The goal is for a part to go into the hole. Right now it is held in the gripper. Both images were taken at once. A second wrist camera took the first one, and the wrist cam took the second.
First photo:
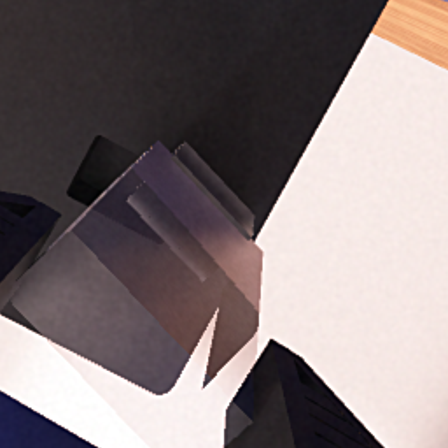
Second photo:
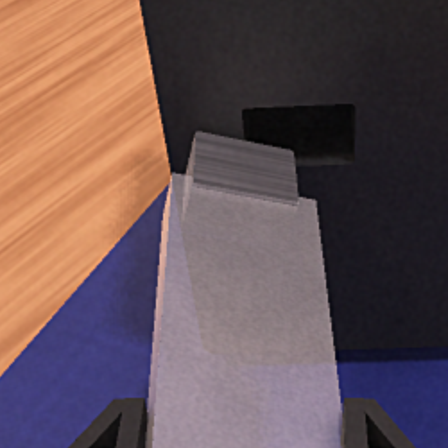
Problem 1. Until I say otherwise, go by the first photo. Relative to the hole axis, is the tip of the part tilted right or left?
Right

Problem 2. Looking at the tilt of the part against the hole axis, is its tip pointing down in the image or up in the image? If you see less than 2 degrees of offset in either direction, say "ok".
ok

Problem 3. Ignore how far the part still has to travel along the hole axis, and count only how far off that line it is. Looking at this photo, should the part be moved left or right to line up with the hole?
It should be moved left.

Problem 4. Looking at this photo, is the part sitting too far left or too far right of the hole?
It's sitting too far right.

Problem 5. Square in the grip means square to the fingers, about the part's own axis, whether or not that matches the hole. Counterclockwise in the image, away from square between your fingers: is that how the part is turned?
No

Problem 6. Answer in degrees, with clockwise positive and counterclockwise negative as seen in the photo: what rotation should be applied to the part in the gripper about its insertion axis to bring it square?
-15°

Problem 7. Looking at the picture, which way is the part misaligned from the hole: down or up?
Down

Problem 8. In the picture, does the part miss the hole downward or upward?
It misses downward in the picture.

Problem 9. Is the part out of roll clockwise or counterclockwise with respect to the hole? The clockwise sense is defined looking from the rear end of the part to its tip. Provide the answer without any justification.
Clockwise

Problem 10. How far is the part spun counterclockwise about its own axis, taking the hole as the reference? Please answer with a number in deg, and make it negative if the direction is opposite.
-18
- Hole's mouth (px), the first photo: (129, 190)
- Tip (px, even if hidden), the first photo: (198, 197)
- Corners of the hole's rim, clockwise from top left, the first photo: (96, 133), (195, 185), (162, 246), (64, 194)
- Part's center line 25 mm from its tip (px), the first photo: (183, 231)
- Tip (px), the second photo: (238, 164)
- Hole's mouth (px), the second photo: (299, 136)
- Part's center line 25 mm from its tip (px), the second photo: (240, 248)
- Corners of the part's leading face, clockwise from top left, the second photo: (197, 131), (290, 150), (276, 194), (186, 177)
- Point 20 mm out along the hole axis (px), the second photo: (300, 202)
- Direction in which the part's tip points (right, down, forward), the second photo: [-0.05, -0.72, 0.70]
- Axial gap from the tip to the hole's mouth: 1 mm
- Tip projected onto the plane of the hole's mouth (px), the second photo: (238, 161)
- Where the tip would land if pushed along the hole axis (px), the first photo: (198, 196)
